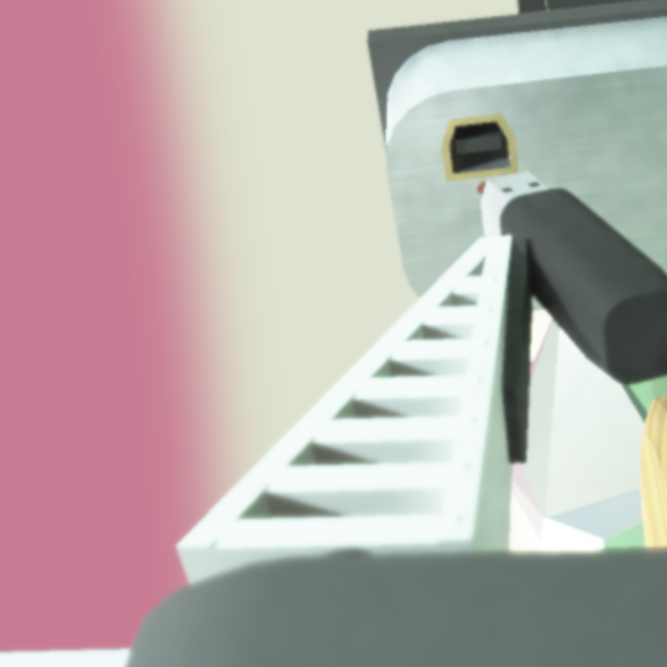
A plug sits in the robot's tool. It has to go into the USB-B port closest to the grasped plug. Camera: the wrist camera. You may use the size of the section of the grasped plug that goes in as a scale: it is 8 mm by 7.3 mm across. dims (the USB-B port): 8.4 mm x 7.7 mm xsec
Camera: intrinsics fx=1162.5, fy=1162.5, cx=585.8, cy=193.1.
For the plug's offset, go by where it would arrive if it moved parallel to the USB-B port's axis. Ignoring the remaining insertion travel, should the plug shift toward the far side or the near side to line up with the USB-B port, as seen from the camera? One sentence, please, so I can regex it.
It should shift toward the near side.
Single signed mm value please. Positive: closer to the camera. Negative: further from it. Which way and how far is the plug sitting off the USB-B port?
-1
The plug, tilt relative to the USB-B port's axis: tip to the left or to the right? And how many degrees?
left, 14°
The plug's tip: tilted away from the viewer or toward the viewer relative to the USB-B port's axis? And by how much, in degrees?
away, 10°
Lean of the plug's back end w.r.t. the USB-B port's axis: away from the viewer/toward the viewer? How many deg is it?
toward, 10°
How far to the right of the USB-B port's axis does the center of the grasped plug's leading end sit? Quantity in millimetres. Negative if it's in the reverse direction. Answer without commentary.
3
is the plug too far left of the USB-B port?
no
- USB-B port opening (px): (478, 147)
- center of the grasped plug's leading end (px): (510, 201)
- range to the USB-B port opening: 16.5 cm
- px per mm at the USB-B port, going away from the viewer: 6.3
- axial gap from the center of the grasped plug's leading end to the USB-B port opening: 15 mm
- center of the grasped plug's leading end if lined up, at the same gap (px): (484, 199)
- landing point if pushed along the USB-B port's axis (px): (502, 148)
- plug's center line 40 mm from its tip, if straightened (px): (540, 397)
